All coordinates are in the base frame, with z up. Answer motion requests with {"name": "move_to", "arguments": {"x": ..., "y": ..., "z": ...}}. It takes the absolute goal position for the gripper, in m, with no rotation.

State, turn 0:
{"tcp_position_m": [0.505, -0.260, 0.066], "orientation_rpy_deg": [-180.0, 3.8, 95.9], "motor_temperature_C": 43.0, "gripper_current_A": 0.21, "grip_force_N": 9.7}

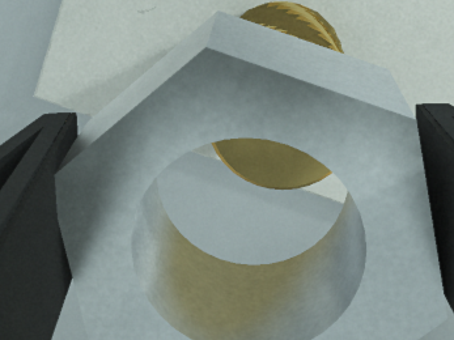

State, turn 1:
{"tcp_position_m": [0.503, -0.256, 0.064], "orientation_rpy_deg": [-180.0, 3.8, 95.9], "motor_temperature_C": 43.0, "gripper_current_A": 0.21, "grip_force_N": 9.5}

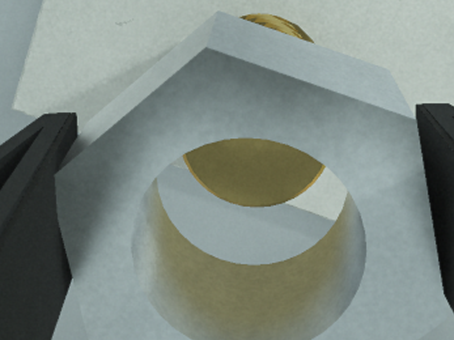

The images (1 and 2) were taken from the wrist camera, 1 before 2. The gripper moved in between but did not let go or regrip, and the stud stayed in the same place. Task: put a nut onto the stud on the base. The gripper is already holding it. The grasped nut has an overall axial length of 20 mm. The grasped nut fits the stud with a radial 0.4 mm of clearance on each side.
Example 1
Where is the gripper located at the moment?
[0.503, -0.256, 0.064]
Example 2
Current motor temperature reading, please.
43.0 C
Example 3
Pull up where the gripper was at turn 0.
[0.505, -0.260, 0.066]
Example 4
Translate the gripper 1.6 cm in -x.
{"name": "move_to", "arguments": {"x": 0.487, "y": -0.256, "z": 0.064}}
